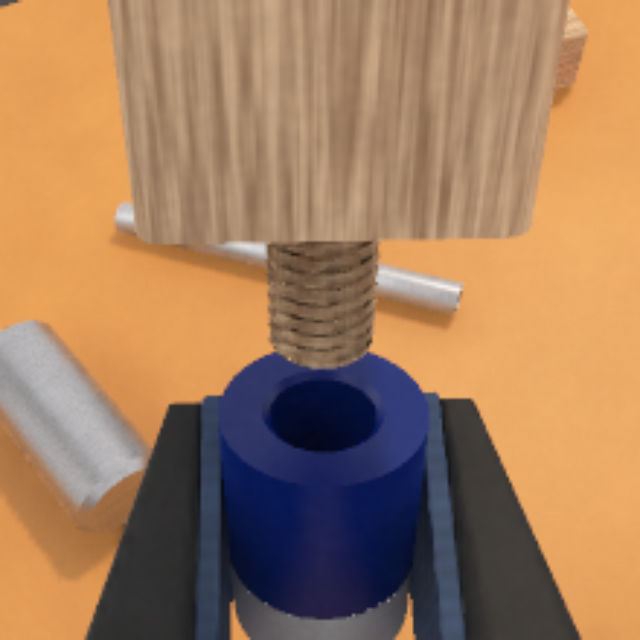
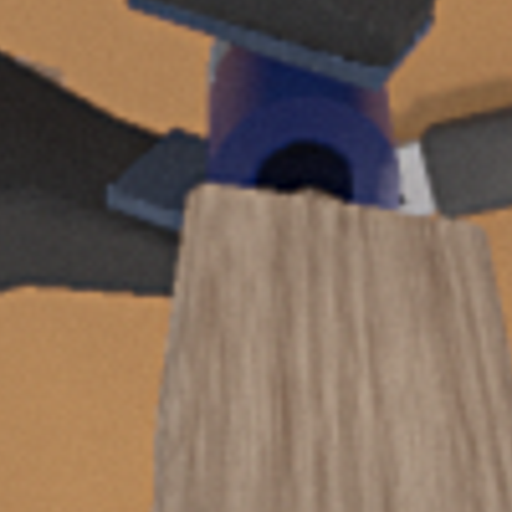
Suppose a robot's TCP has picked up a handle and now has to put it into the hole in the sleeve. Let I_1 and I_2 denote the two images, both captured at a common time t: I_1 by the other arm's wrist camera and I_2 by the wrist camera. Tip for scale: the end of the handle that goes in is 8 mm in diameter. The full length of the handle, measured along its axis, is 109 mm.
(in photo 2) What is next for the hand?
It's lined up and straight, so guide it straight in.
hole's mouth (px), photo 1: (322, 409)
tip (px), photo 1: (321, 337)
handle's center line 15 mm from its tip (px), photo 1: (324, 153)
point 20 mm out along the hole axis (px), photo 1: (326, 183)
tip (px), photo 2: (306, 233)
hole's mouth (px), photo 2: (303, 192)
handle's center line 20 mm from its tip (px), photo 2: (316, 372)
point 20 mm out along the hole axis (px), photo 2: (312, 320)
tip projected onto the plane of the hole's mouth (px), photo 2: (303, 190)
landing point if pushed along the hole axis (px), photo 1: (320, 409)
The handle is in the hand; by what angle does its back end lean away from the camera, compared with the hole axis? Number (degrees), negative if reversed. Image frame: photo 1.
0.0
